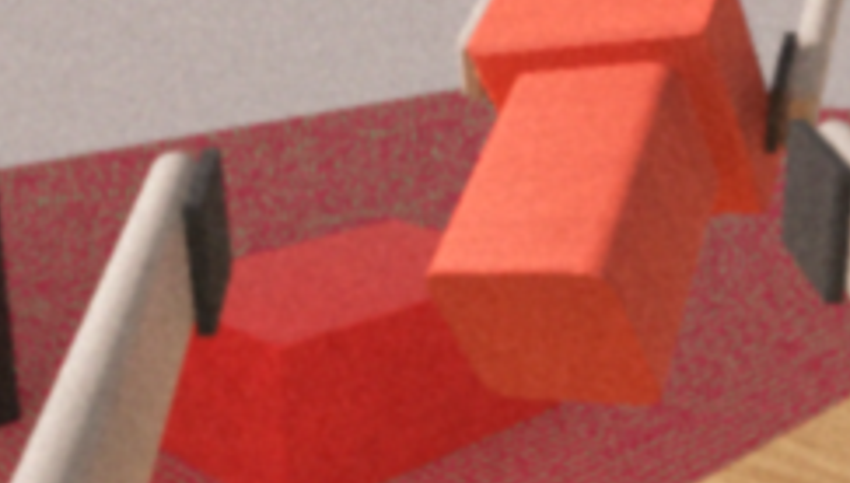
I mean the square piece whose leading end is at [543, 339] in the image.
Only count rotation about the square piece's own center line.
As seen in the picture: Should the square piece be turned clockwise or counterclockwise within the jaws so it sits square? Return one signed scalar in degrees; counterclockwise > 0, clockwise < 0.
-17

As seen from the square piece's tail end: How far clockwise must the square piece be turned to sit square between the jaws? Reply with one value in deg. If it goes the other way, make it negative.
-17
